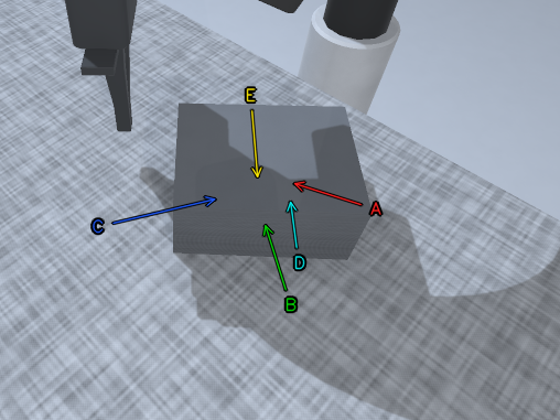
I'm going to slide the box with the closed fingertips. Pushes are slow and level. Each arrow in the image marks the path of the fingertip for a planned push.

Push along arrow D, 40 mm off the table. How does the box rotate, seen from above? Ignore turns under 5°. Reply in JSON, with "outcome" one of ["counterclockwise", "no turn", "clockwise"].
{"outcome": "counterclockwise"}
